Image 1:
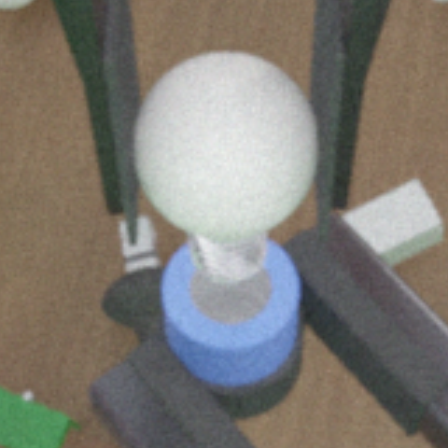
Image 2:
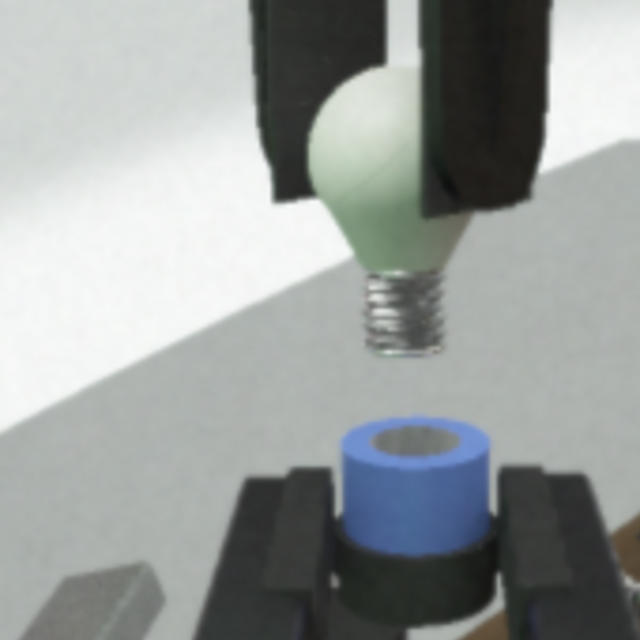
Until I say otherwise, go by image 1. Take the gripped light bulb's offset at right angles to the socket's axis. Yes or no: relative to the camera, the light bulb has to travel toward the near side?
No
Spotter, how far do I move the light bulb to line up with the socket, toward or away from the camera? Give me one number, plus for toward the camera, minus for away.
-2 mm
